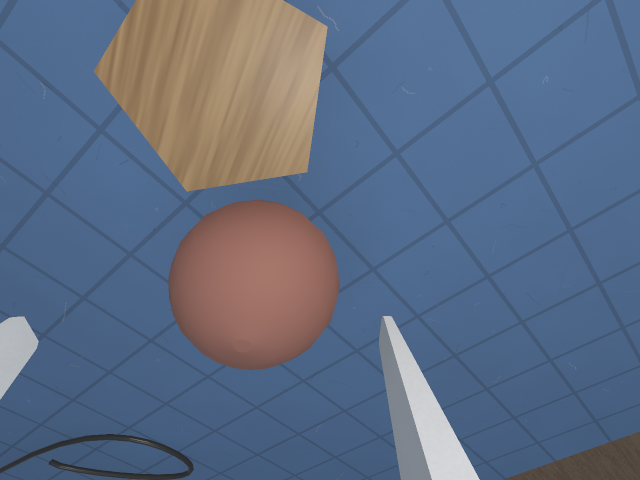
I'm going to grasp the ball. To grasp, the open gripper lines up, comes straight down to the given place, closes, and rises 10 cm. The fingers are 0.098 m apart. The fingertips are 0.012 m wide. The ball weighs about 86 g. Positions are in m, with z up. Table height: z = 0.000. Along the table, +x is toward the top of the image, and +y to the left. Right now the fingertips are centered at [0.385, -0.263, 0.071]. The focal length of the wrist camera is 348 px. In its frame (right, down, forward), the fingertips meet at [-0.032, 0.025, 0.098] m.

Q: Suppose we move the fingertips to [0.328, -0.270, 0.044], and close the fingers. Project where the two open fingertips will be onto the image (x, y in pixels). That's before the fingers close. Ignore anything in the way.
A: [149, 377] and [376, 376]

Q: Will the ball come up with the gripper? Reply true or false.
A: false

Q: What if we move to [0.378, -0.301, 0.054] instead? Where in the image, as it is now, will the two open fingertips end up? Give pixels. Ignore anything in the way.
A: [192, 304] and [483, 304]
